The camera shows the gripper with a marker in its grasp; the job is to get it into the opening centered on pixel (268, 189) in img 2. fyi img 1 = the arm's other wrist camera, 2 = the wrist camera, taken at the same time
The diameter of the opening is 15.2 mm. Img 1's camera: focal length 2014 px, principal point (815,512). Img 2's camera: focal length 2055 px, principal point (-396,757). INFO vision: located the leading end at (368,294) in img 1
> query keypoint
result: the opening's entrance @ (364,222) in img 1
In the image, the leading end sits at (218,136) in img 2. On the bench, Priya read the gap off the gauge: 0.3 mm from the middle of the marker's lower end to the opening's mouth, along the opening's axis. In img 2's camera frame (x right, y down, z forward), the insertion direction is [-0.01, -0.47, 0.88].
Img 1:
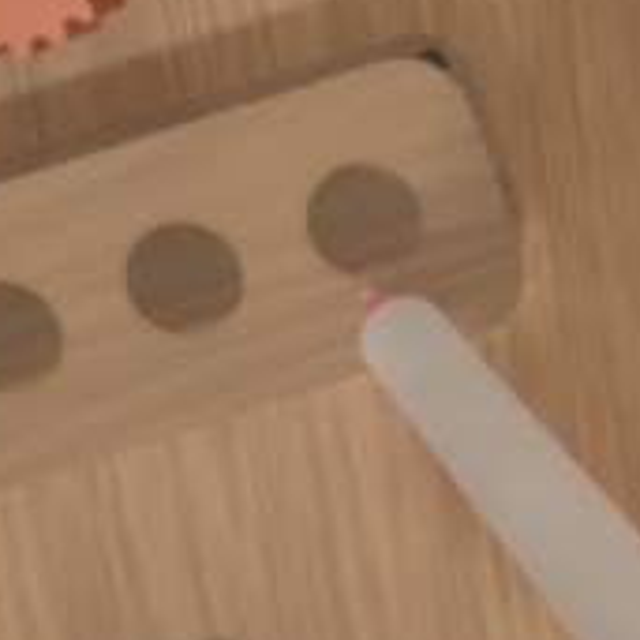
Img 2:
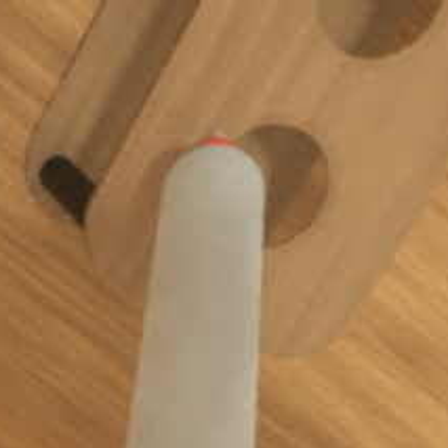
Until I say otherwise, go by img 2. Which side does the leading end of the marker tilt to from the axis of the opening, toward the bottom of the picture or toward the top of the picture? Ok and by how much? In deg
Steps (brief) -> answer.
Leading end at (218,136)
50 mm back along its center line: (202,305)
If it were straight, that would be at (358,236)
The difference has a component of 76.3 px toward the bottom of the picture
At about 10.01 px/mm, that's 76.3 / 10.01 = 7.6 mm
Its rear end leans asin(7.6 / 50) = 9° that way, so its leading end points toward the top of the picture
=> Up, 9°

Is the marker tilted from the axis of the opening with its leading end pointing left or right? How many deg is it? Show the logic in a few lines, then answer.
Leading end at (218,136)
50 mm back along its center line: (202,305)
If it were straight, that would be at (358,236)
The difference has a component of 136.1 px left
At about 9.9 px/mm, that's 136.1 / 9.9 = 13.7 mm
Its rear end leans asin(13.7 / 50) = 16° that way, so its leading end points right
=> Right, 16°

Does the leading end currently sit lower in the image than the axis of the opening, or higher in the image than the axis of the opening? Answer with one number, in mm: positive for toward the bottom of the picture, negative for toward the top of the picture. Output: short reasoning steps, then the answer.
Leading end at (218,136), opening at (268,189)
Gap along the axis ≈ 0.3 mm
Pushed straight in, it lands at (217,135)
Its miss has a component of 54.1 px toward the top of the picture
Scale that way ≈ 8.47 px/mm
Offset = 54.1 / 8.47 = 6.4 mm
=> -6.4
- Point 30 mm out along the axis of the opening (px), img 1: (347,266)
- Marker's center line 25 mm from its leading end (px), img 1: (417,355)
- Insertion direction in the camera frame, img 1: [-0.14, -0.31, 0.94]
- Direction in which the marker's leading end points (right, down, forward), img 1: [-0.43, -0.39, 0.82]
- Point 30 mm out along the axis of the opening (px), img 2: (350,249)
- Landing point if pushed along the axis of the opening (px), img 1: (368,294)
